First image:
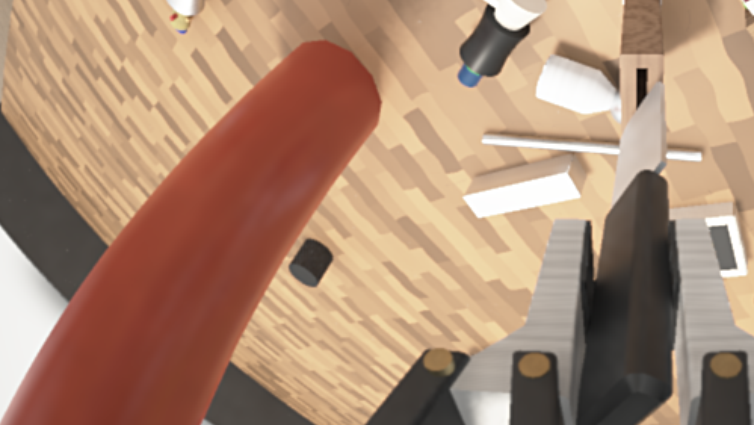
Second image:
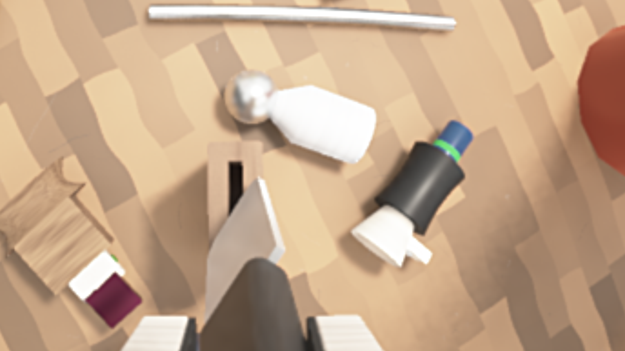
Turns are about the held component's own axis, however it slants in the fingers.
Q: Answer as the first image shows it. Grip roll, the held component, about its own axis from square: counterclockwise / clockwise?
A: clockwise

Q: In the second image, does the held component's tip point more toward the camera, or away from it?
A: away
